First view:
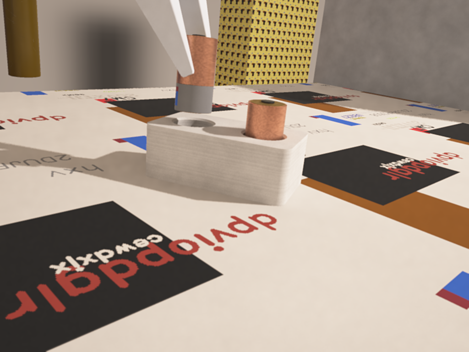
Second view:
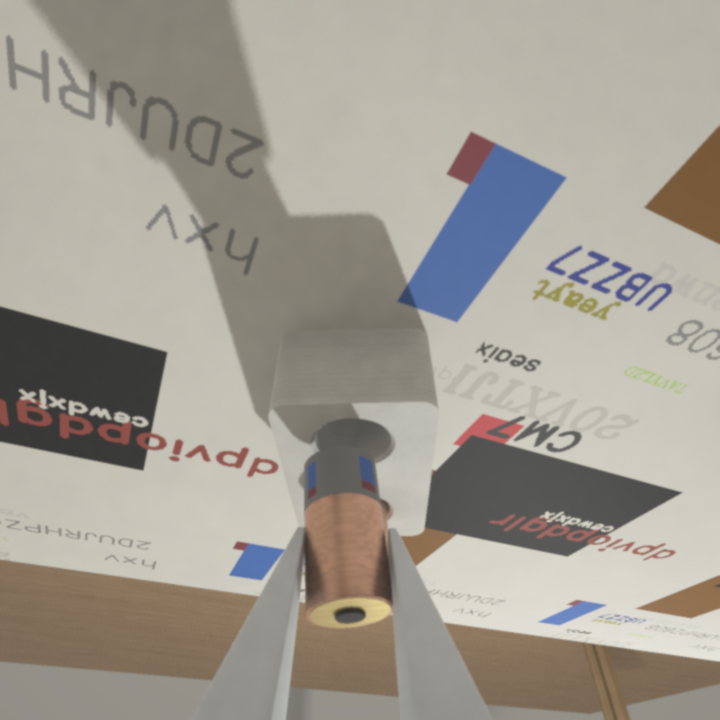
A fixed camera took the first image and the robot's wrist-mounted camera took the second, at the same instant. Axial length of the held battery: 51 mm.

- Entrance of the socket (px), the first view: (193, 122)
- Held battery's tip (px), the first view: (193, 111)
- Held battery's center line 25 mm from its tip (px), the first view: (195, 75)
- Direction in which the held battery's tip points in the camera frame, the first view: [-0.10, 0.97, 0.24]
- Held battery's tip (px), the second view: (339, 466)
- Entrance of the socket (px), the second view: (353, 444)
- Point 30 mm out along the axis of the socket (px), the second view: (352, 520)
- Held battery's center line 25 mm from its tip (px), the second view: (344, 531)
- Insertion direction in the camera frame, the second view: [0.00, -0.71, 0.70]
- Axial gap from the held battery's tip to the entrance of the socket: 8.6 mm
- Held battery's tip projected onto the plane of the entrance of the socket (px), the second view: (340, 446)
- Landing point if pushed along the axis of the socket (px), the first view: (192, 123)

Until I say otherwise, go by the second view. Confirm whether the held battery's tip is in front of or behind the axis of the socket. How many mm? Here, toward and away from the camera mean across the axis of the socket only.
Behind, 1.6 mm

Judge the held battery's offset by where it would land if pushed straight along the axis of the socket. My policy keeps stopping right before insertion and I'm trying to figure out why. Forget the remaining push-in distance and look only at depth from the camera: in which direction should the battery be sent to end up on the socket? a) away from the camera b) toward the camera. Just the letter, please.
b

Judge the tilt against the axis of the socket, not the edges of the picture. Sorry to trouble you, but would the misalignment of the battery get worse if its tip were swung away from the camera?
Yes

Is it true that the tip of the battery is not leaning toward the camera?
Yes

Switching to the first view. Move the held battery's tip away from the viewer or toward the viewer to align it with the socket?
Away

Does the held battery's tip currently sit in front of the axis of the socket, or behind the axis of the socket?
In front

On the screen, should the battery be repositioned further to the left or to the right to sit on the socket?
It should be repositioned further to the right.

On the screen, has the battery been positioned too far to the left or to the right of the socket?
It has been positioned too far to the left.
